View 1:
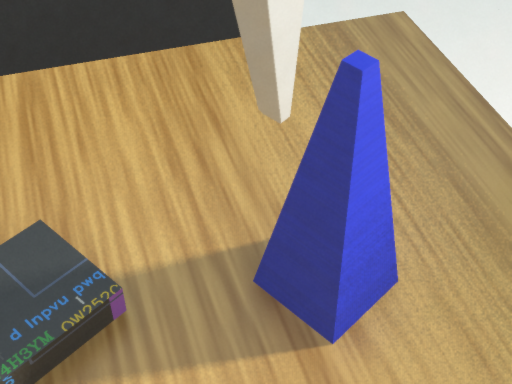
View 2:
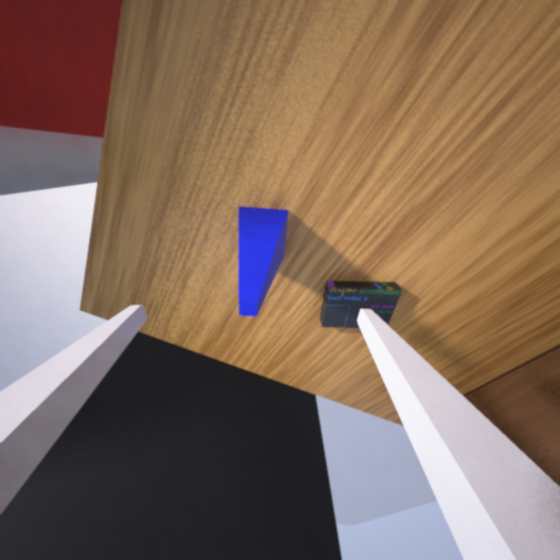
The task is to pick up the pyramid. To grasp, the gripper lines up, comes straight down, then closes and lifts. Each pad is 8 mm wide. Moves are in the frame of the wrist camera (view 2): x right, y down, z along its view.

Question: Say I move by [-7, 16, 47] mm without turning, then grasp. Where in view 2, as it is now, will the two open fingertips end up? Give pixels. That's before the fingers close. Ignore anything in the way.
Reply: [180, 323] and [324, 325]

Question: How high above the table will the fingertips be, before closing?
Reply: 109 mm

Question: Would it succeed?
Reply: No.

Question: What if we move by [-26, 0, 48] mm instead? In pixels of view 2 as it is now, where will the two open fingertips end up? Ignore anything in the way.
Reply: [153, 300] and [296, 302]

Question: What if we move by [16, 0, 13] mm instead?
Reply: [192, 307] and [379, 310]

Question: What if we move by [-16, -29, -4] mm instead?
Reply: [104, 246] and [327, 251]

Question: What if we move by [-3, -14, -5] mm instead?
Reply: [131, 281] and [357, 285]

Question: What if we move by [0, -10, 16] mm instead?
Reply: [164, 287] and [347, 291]

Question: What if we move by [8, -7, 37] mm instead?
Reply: [195, 291] and [349, 294]

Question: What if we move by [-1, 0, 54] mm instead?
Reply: [192, 299] and [329, 302]

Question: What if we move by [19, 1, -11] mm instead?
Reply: [174, 316] and [413, 320]
